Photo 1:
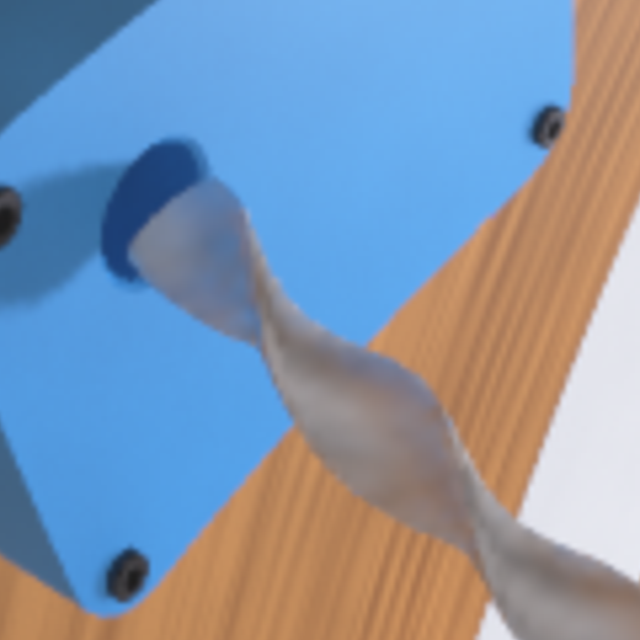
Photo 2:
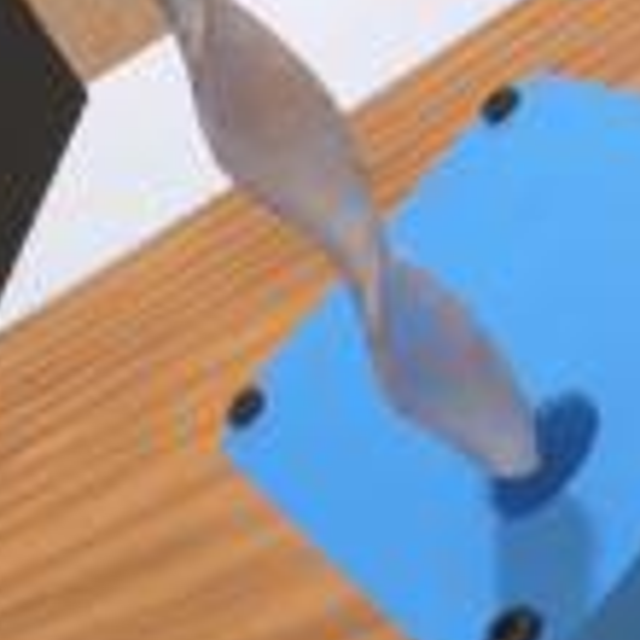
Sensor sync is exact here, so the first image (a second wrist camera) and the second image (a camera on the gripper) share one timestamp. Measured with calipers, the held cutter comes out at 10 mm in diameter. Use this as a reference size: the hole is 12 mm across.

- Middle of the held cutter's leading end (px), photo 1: (173, 218)
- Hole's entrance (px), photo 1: (156, 214)
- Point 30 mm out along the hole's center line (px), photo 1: (419, 345)
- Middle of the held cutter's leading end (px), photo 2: (499, 450)
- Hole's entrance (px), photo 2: (538, 455)
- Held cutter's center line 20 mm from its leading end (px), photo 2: (375, 277)
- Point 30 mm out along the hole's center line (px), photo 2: (267, 232)
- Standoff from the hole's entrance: 3.5 mm
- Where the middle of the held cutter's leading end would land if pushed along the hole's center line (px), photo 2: (529, 474)
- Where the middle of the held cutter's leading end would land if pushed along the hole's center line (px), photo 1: (146, 204)

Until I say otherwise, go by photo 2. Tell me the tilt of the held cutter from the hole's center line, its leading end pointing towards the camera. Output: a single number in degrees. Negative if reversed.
-10

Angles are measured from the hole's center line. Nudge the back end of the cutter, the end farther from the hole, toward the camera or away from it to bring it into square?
Away from it

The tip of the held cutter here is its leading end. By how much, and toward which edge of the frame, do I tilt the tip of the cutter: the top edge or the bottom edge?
13° toward the top edge

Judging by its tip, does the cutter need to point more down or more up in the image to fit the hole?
up

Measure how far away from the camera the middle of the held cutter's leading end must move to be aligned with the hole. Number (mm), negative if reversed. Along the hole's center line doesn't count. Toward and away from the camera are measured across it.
+0.9

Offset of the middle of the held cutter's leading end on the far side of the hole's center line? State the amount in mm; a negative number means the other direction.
-0.9
